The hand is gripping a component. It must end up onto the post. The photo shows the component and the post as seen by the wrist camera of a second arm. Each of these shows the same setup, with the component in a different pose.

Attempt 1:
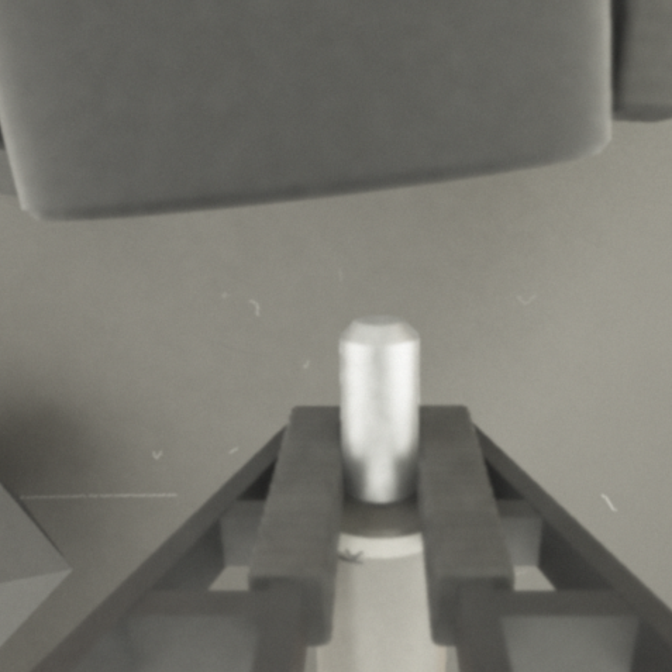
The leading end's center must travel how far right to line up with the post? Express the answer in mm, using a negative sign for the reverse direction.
+5
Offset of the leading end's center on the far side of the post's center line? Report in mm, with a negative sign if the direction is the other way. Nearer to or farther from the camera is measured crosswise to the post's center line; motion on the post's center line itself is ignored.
-8
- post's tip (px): (379, 320)

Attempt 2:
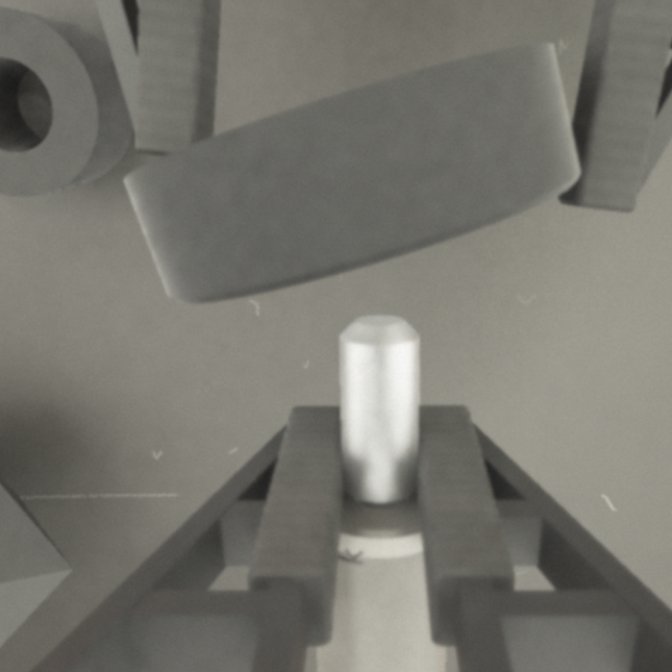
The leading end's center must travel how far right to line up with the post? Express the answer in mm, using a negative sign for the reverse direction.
+1
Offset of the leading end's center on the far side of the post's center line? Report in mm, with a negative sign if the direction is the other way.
+10
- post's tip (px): (379, 320)

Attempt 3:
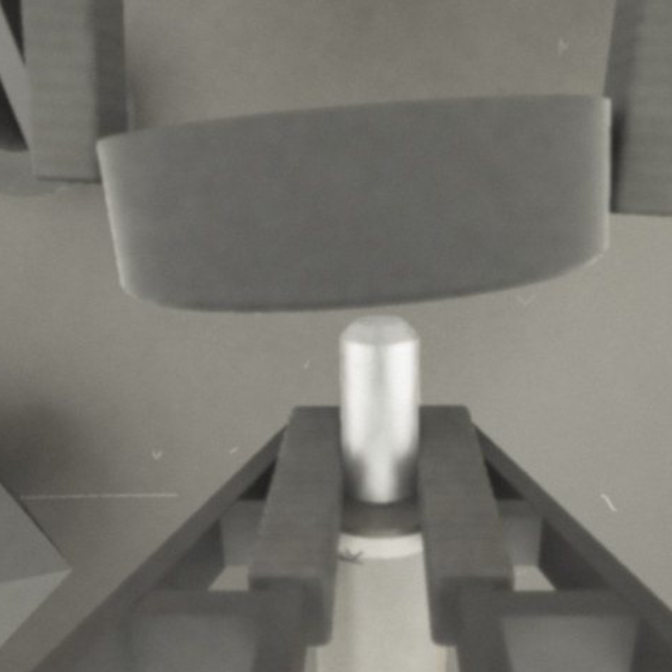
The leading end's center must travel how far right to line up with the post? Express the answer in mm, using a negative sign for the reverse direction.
+1
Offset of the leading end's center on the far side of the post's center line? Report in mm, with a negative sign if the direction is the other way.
+1
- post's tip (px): (379, 320)
